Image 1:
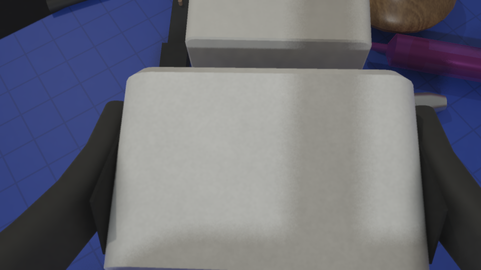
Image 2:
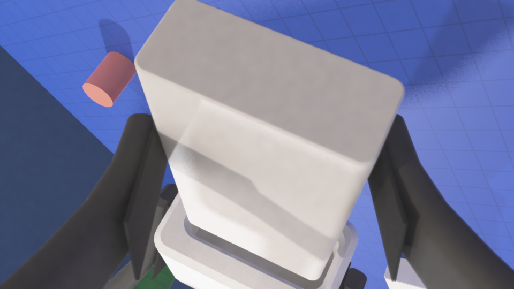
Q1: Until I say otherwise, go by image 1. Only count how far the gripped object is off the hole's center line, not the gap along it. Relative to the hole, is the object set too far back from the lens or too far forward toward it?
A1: Too far forward toward the lens, 2 mm.
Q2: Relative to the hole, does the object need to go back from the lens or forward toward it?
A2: Back from the lens, 2 mm.
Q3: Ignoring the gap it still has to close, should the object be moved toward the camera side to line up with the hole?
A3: No
